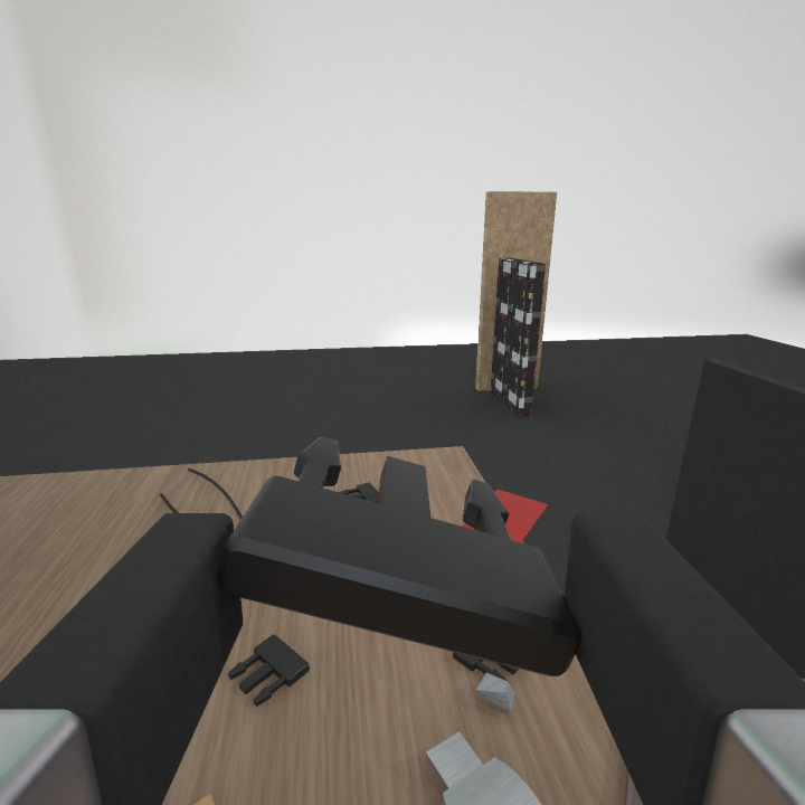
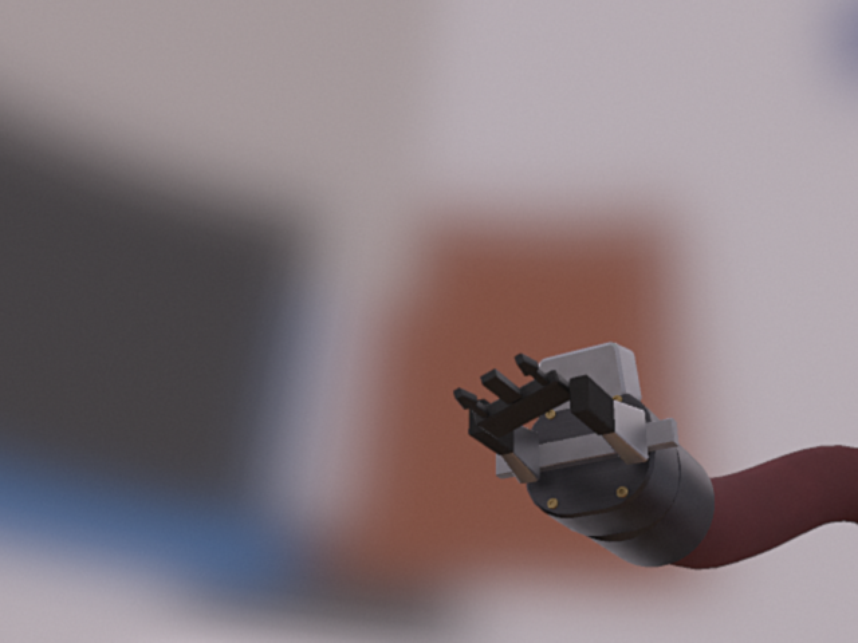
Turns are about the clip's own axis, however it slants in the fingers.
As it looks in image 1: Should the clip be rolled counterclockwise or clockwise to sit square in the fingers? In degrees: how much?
counterclockwise, 17°
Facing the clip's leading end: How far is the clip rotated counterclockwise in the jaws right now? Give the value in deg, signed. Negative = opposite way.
17
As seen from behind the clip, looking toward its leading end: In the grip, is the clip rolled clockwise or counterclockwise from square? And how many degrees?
clockwise, 17°
